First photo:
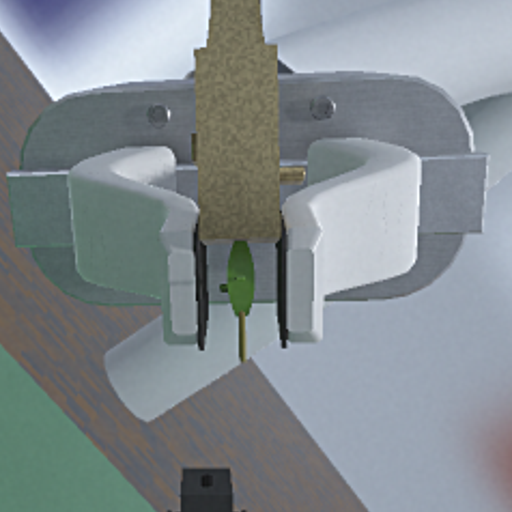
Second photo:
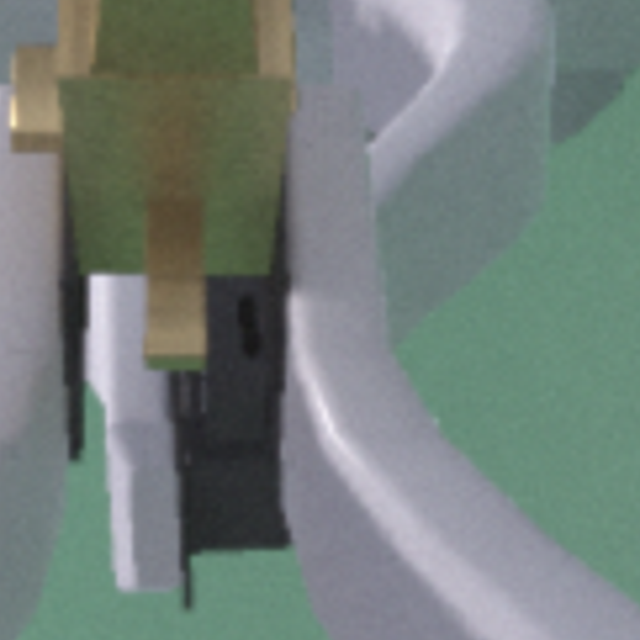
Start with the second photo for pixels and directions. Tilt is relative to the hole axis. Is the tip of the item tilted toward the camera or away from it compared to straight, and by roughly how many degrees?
Away from the camera, 6°
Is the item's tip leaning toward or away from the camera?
It's leaning away from the camera.
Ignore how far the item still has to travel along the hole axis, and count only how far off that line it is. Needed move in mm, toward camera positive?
-3.6 mm
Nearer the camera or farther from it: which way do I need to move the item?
Farther from it.
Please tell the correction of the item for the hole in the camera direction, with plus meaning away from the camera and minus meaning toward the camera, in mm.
+3.6 mm
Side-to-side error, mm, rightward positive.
-4.9 mm
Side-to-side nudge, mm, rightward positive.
4.9 mm
